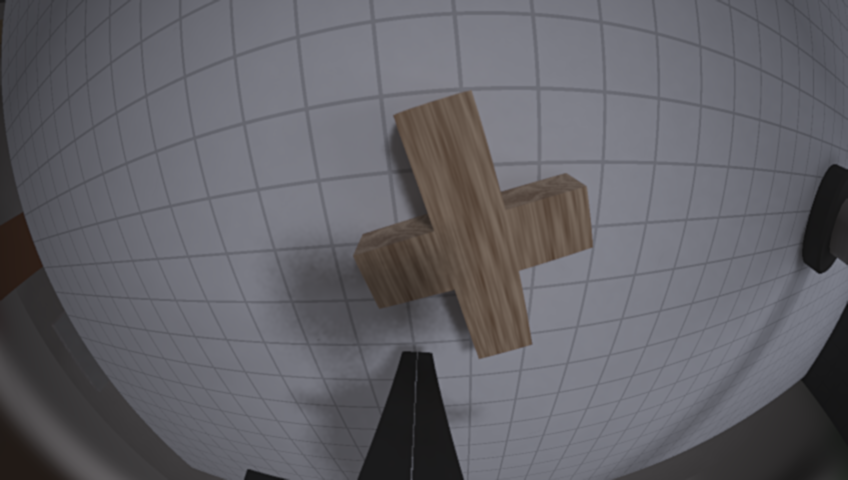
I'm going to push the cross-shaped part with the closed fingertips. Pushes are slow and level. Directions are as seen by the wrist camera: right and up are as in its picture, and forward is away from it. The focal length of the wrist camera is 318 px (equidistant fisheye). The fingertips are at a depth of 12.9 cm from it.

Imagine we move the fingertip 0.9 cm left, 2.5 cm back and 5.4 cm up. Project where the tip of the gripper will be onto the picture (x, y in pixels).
[386, 224]

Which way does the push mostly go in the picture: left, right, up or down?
up

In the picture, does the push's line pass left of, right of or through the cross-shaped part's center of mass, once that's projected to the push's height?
Left of it

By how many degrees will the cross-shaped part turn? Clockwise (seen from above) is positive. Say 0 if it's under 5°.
34
